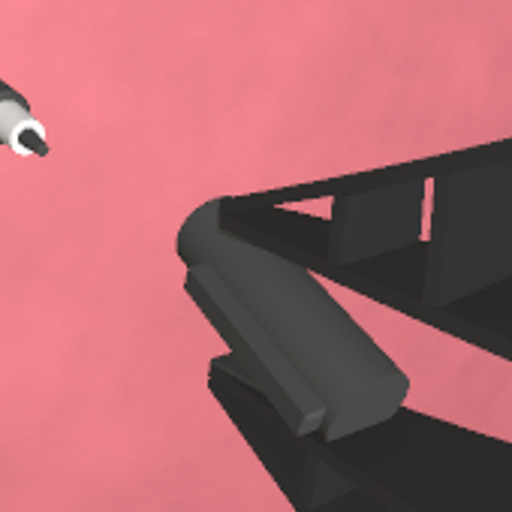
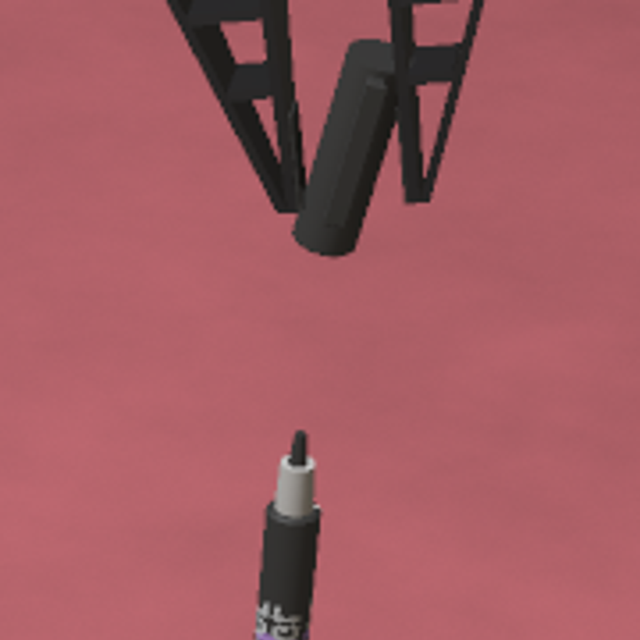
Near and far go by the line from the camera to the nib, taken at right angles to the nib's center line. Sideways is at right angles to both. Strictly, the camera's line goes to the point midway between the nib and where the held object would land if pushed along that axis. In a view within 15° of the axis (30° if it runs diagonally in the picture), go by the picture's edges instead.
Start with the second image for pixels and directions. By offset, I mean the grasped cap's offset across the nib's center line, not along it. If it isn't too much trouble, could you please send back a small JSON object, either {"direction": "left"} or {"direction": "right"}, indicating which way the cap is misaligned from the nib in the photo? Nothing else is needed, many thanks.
{"direction": "right"}

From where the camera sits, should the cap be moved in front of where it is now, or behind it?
in front

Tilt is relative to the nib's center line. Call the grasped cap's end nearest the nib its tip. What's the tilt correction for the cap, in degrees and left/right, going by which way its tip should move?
11° right

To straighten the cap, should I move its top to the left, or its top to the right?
Top to the left

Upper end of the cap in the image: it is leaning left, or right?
right

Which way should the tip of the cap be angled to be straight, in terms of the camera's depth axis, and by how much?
Toward the camera, 3°
